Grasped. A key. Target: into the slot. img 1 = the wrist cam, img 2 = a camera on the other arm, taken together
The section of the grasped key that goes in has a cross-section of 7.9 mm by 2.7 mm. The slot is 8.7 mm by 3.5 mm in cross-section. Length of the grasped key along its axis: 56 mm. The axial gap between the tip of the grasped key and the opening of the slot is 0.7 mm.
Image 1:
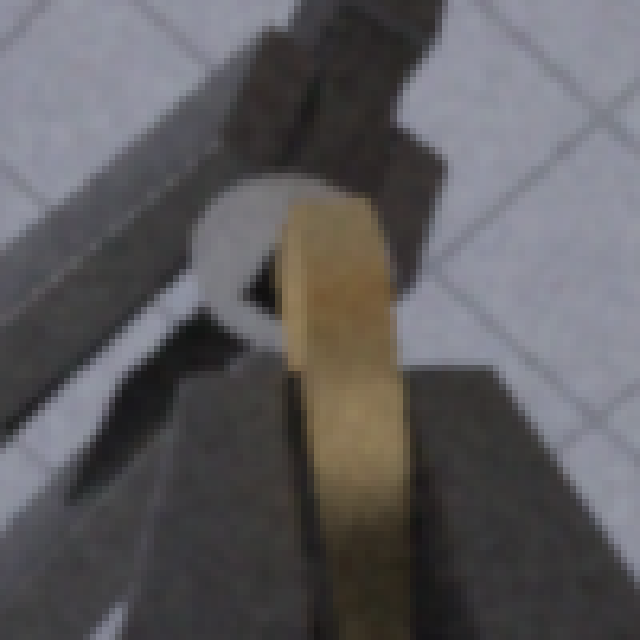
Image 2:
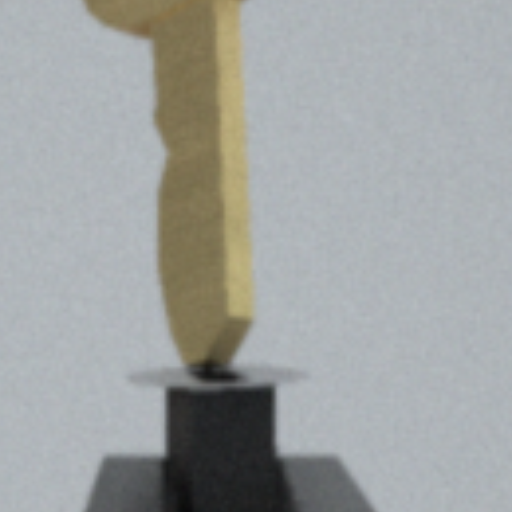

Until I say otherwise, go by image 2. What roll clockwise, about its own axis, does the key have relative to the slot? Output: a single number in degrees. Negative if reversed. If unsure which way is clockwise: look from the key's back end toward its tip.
-33
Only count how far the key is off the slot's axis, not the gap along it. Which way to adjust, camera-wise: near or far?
Near.
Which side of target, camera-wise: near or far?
Far.
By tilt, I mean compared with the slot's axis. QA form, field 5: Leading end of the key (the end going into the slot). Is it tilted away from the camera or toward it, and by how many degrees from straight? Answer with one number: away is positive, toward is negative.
-17°
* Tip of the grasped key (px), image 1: [298, 248]
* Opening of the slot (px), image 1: [291, 265]
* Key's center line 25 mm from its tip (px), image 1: [320, 372]
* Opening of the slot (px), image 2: [216, 376]
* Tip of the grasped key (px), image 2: [206, 364]
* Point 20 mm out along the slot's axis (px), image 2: [210, 109]
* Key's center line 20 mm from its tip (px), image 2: [197, 120]
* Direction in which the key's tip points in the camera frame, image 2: [0.02, 0.97, -0.24]
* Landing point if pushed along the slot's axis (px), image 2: [207, 373]
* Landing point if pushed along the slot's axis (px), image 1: [299, 244]
